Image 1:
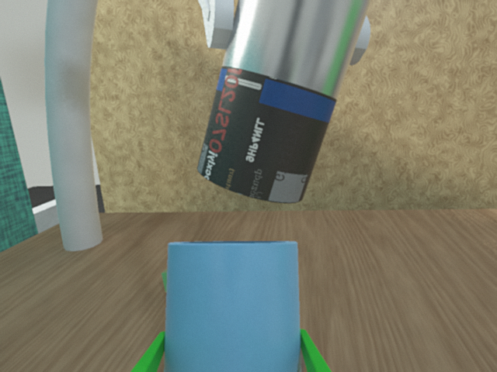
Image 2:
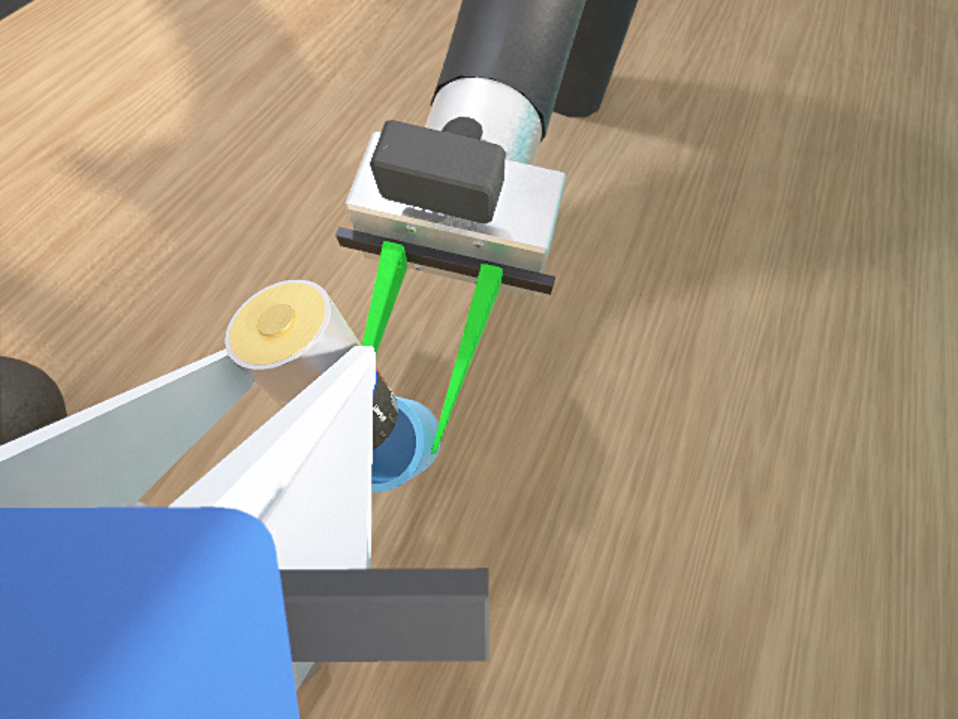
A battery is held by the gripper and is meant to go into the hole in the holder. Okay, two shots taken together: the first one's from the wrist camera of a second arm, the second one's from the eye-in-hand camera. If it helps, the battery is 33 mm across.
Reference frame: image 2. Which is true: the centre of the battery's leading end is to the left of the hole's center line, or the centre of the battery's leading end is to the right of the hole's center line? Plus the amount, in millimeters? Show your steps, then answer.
Tip at (357, 418), hole at (375, 442)
Gap along the axis ≈ 18.1 mm
Pushed straight in, it lands at (368, 418)
Its miss has a component of 7.6 px left
Scale that way ≈ 2.39 px/mm
Offset = 7.6 / 2.39 = 3.2 mm
Answer: 3.2 mm left

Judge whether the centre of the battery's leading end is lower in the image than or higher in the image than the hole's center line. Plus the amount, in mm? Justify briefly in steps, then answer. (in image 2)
Tip at (357, 418), hole at (375, 442)
Gap along the axis ≈ 18.1 mm
Pushed straight in, it lands at (368, 418)
Its miss has a component of 24.1 px toward the top of the picture
Scale that way ≈ 2.44 px/mm
Offset = 24.1 / 2.44 = 9.9 mm
Answer: 9.9 mm higher

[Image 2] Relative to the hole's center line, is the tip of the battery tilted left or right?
Right

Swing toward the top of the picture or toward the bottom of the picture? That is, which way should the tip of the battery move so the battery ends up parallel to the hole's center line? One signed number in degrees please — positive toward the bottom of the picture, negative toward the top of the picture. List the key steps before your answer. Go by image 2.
Tip at (357, 418)
50 mm back along its center line: (295, 343)
If it were straight, that would be at (312, 417)
The difference has a component of 75.6 px toward the top of the picture
At about 3.33 px/mm, that's 75.6 / 3.33 = 22.7 mm
Its back end leans asin(22.7 / 50) = 27° that way, so its tip points toward the bottom of the picture
Answer: -27
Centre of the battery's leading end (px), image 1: (250, 181)
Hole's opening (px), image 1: (233, 242)
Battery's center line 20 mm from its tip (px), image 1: (269, 116)
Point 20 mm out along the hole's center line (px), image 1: (233, 180)
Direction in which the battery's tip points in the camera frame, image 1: [-0.27, 0.93, 0.25]
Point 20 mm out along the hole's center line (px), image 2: (363, 444)
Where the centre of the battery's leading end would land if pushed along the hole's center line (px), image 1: (251, 242)

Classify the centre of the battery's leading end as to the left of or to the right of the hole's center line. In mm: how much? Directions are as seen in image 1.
5.4 mm right

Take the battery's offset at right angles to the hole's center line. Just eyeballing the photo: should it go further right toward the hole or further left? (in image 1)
It should go further left.
